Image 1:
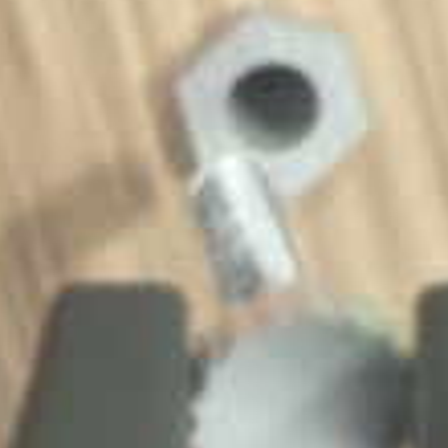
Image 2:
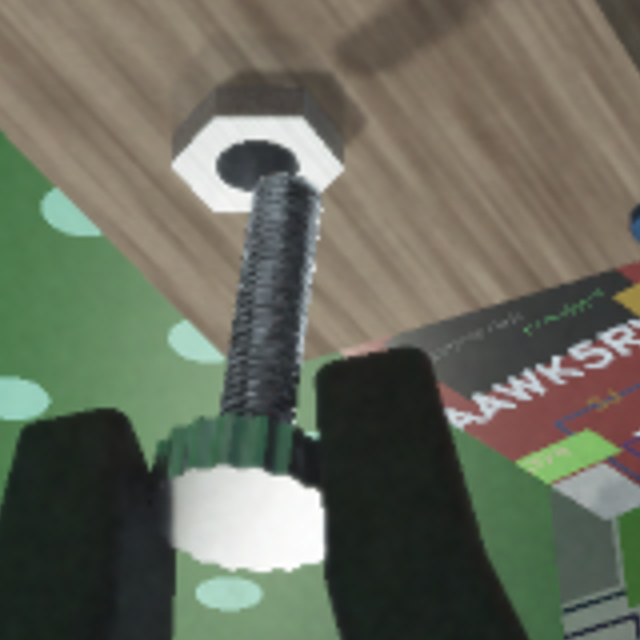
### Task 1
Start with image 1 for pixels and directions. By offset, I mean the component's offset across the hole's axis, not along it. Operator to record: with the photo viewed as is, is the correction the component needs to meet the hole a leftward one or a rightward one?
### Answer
Rightward
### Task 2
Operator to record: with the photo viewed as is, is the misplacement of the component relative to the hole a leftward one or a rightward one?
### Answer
Leftward
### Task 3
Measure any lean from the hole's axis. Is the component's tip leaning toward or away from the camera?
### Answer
It's leaning toward the camera.
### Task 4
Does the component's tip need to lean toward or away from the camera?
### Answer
It needs to lean away from the camera.
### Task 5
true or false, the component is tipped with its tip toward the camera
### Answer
true
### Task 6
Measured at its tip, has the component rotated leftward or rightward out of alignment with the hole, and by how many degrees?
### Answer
Leftward, 5°
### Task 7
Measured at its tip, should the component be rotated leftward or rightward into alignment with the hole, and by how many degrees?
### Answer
Rightward, 5°
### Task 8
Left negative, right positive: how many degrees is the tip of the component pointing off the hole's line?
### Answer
-5°
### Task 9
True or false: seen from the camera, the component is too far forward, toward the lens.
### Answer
False
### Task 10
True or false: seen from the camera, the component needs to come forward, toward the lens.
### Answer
True
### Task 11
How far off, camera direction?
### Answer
3.3 mm too far from the camera.
